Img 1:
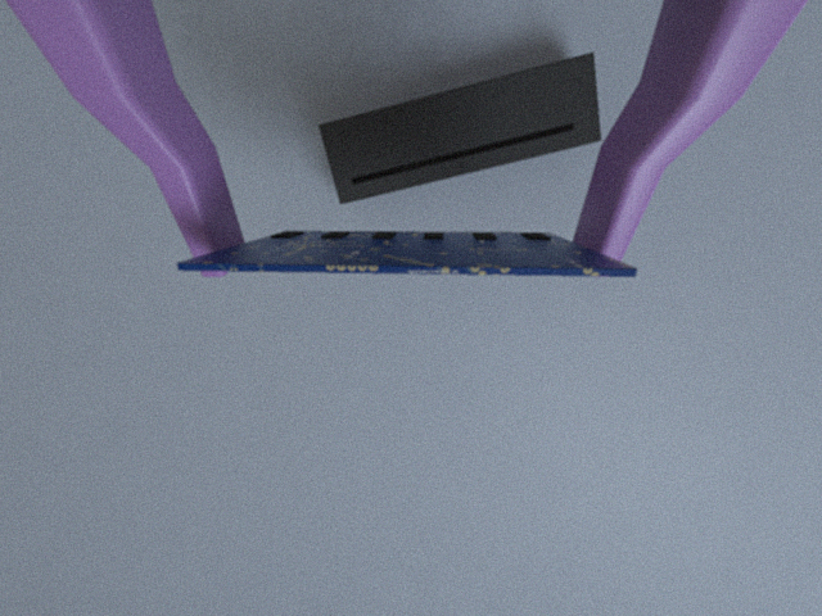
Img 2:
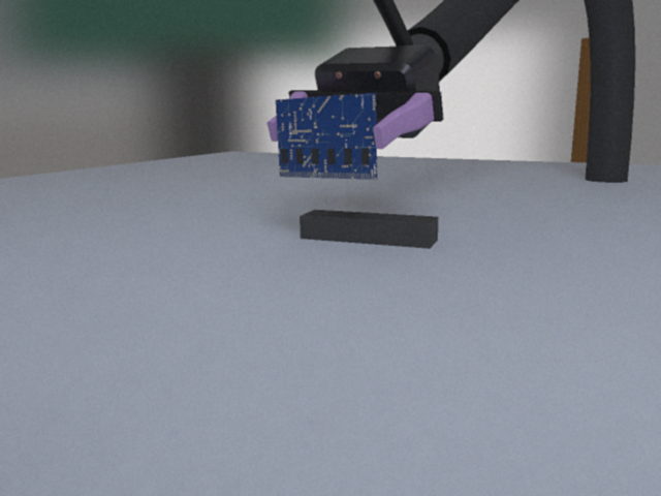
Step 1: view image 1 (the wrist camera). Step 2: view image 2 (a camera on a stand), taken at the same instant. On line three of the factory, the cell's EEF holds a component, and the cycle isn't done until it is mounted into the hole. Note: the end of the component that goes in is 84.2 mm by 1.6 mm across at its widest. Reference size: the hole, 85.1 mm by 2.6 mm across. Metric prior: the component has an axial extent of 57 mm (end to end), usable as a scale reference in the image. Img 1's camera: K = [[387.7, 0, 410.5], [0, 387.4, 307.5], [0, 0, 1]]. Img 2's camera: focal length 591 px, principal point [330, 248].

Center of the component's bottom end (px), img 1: [415, 233]
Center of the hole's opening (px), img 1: [459, 154]
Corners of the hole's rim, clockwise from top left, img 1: [353, 177], [570, 122], [570, 130], [355, 183]
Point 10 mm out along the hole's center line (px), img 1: [462, 151]
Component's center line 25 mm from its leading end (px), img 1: [410, 244]
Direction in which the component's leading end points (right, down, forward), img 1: [0.06, -0.30, 0.95]
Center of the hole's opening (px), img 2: [363, 217]
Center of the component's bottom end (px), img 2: [326, 178]
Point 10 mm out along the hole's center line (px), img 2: [363, 204]
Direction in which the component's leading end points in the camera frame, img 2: [0.04, 0.97, 0.22]
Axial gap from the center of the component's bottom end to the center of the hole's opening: 31 mm
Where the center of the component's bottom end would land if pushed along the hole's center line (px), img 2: [326, 221]
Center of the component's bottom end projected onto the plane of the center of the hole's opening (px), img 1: [416, 225]
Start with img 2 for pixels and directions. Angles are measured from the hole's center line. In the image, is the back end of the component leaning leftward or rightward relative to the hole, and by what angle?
Leftward, 2°
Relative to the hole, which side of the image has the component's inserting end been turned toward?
Right
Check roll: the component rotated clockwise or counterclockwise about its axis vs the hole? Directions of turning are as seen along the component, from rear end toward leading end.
Clockwise
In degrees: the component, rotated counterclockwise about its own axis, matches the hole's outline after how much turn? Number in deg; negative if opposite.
13
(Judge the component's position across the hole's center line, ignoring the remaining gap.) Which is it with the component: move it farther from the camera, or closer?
Move it farther from the camera, 14 mm.
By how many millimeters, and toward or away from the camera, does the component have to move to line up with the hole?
14 mm away from the camera.
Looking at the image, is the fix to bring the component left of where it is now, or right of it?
The fix is to bring it right.
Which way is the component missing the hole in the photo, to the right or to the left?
It's missing it to the left.
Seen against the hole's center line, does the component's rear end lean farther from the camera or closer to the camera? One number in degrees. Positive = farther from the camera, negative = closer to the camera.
1
